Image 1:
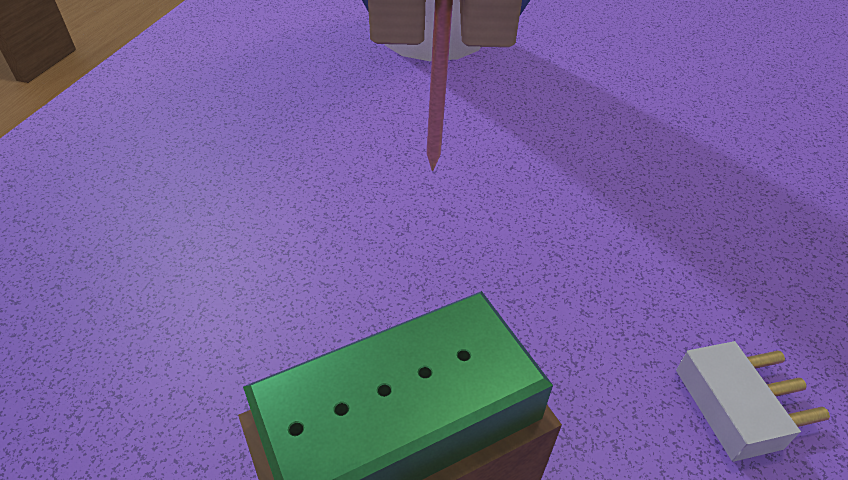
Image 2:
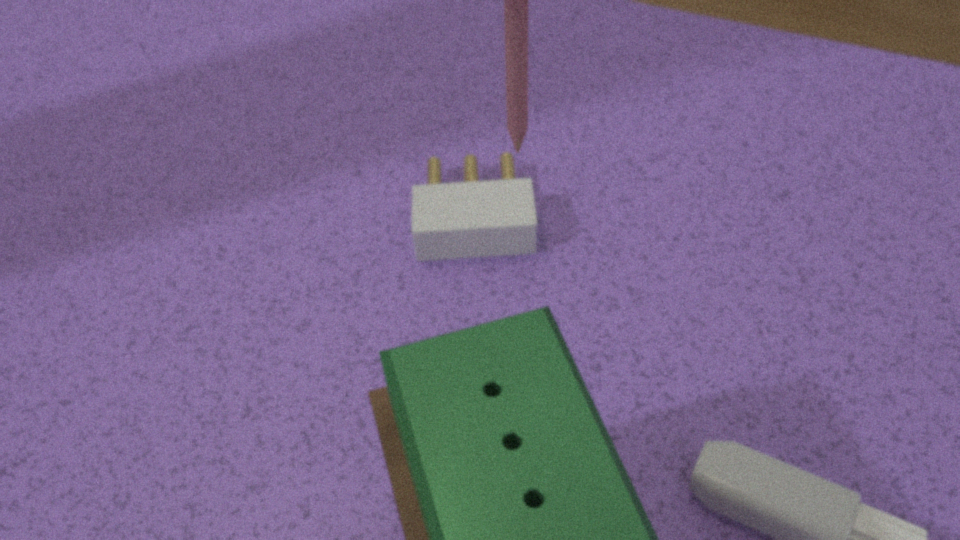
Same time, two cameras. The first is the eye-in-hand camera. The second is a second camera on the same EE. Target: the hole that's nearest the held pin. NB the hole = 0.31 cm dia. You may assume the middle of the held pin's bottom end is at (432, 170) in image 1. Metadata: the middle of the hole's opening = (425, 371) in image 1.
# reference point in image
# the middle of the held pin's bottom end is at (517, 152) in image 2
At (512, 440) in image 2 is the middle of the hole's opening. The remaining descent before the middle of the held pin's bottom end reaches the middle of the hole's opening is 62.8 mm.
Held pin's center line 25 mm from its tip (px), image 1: (442, 22)
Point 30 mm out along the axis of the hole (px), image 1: (427, 291)
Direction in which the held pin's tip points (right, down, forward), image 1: [-0.04, 0.71, 0.70]
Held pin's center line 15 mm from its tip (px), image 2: (516, 34)
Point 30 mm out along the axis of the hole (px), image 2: (508, 329)
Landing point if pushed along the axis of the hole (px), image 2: (521, 441)
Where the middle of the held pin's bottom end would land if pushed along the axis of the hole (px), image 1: (425, 377)

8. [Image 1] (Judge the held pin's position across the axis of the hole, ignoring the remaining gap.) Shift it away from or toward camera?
Away

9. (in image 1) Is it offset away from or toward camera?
Toward

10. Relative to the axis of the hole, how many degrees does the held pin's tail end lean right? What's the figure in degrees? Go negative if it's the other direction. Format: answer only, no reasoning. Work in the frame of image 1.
1
